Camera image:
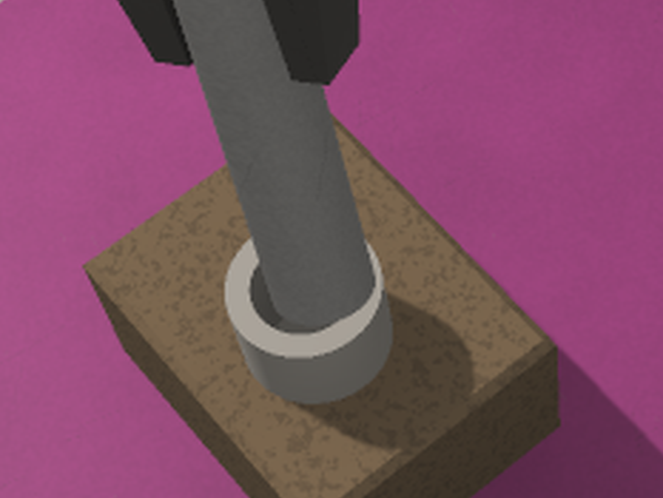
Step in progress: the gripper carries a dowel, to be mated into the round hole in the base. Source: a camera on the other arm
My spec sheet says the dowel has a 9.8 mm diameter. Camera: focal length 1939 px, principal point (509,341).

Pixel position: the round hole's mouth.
(303,286)
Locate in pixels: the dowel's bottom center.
(324,288)
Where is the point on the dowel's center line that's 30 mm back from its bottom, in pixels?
(243,22)
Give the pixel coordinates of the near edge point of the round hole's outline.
(316,332)
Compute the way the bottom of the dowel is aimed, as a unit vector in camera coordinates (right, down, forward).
[0.15, 0.71, 0.69]
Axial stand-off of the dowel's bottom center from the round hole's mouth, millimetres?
9.0 mm
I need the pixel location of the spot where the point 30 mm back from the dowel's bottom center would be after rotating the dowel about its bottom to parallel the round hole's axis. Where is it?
(276,110)
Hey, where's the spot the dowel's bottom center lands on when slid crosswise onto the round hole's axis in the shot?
(290,241)
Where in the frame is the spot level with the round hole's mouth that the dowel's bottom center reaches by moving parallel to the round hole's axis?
(335,331)
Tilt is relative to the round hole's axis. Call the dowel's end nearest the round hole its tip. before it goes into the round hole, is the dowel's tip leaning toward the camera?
yes
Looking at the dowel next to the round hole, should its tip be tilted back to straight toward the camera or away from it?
Its tip should be tilted back away from the camera.
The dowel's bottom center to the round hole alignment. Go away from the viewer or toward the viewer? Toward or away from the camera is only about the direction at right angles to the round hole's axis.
away
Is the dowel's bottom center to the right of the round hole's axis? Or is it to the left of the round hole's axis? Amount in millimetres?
right, 1.8 mm
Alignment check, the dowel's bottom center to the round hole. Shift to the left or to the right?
left
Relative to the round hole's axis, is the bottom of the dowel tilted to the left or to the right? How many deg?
right, 1 deg
